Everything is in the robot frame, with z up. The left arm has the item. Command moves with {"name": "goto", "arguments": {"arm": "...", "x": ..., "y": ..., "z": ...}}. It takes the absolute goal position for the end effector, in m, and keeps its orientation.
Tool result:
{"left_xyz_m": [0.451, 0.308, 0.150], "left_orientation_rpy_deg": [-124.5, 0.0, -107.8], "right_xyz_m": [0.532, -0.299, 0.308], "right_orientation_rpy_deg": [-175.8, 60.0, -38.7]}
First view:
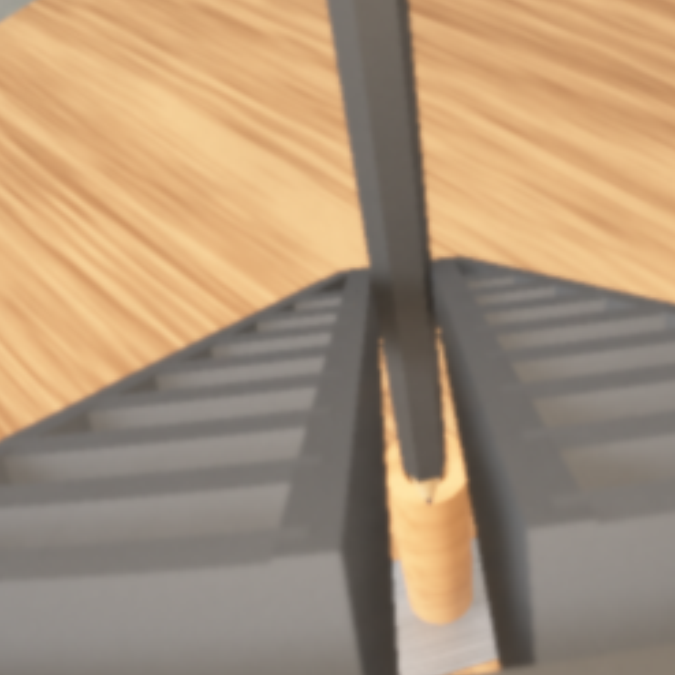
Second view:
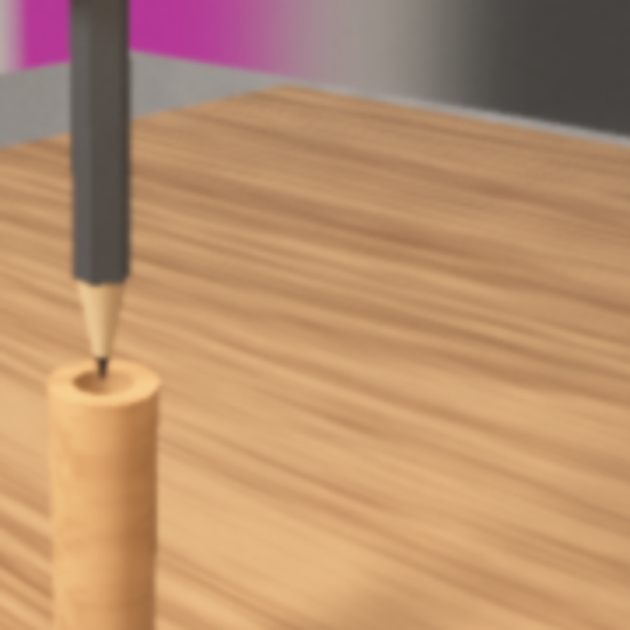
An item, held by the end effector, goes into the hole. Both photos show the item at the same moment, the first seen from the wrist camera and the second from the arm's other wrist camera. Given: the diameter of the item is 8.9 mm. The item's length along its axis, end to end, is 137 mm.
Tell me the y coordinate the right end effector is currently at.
-0.299
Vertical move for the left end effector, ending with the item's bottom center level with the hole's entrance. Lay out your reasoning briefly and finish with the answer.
Now at [0.451, 0.308, 0.150]
Move by [0.000, 0.000, -0.006]
x: 0.451 + 0.000 = 0.451
y: 0.308 + 0.000 = 0.308
z: 0.150 - 0.006 = 0.144
=> {"name": "goto", "arguments": {"arm": "left", "x": 0.451, "y": 0.308, "z": 0.144}}
